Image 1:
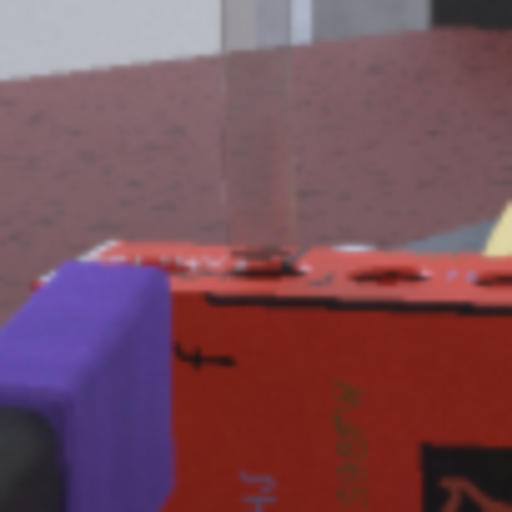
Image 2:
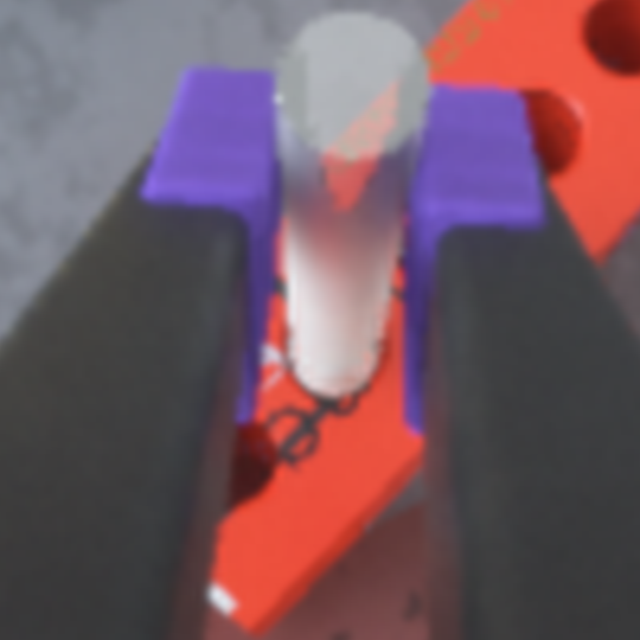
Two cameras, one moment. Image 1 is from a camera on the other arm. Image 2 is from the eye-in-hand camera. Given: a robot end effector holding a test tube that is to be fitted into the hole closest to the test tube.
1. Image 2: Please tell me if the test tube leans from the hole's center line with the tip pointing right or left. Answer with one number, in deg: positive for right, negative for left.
0
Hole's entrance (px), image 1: (269, 270)
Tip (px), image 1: (260, 254)
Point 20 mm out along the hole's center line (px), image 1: (266, 122)
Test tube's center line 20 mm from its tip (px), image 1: (256, 104)
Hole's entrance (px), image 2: (333, 346)
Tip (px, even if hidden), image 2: (334, 354)
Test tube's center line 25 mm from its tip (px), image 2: (337, 308)
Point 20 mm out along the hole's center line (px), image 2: (336, 310)
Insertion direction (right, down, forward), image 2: [-0.07, 0.39, 0.92]
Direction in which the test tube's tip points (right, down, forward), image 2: [-0.07, 0.39, 0.92]
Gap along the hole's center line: 2.4 mm
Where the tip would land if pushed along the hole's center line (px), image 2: (334, 358)
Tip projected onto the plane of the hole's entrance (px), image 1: (260, 272)
